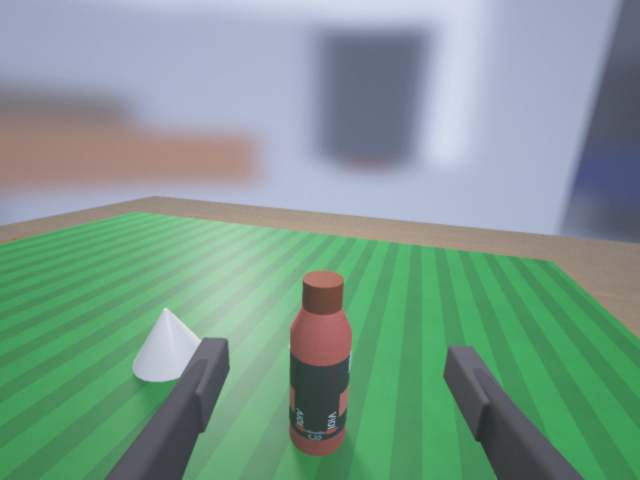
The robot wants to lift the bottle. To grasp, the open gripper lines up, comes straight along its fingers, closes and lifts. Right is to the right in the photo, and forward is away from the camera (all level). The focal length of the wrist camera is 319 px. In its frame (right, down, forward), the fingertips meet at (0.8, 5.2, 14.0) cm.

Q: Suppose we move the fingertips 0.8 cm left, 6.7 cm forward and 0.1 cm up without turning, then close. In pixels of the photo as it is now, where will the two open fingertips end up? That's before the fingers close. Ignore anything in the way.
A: (245, 285) and (393, 290)

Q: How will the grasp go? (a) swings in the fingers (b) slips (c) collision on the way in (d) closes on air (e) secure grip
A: b

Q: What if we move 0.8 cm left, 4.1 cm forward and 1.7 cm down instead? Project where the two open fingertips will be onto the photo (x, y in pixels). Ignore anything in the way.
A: (236, 333) and (401, 338)

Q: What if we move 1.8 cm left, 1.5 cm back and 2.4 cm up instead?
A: (166, 324) and (420, 332)

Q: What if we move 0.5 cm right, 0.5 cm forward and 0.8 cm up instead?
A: (241, 332) and (454, 339)

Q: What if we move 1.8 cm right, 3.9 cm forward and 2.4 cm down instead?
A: (280, 348) and (444, 353)

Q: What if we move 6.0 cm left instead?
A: (92, 350) and (309, 357)

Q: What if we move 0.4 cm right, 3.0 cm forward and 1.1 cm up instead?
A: (252, 299) and (434, 306)

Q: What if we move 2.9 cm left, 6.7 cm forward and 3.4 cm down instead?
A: (215, 332) and (356, 337)

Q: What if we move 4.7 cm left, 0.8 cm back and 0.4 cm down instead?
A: (111, 372) and (339, 379)
